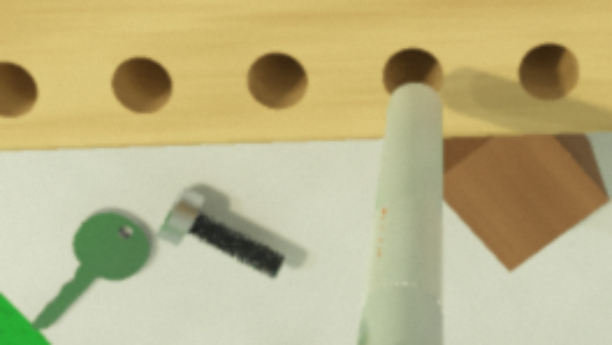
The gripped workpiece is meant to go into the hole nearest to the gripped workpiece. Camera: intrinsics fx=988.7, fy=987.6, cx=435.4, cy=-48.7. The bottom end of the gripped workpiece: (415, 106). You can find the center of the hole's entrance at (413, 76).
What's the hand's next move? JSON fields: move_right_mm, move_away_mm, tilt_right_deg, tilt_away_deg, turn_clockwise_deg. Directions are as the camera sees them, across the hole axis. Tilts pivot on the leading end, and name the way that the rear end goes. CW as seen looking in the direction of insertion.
{"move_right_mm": -0.8, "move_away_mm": 0.1, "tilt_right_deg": 0, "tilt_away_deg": 0, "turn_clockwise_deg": 0}
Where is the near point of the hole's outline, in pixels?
(414, 47)
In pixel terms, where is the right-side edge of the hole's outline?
(443, 78)
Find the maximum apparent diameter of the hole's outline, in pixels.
62
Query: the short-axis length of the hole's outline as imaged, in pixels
57
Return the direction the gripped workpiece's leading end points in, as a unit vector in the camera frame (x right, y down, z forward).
[0.01, -0.26, 0.97]
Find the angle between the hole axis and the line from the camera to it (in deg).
22
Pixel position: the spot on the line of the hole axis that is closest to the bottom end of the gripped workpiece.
(411, 106)
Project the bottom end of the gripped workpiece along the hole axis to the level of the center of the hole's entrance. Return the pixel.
(417, 76)
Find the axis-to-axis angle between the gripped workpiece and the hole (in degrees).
0
